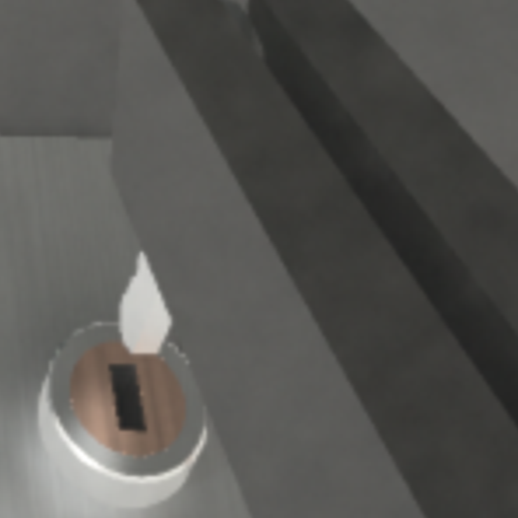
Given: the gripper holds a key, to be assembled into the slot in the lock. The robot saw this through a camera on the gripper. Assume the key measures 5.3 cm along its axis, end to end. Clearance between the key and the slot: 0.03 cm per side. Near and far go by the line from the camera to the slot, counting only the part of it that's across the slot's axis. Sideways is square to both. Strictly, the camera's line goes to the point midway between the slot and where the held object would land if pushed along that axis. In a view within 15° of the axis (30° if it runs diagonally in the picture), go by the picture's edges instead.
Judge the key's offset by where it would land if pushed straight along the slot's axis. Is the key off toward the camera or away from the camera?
away from the camera
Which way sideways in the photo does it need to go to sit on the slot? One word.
right
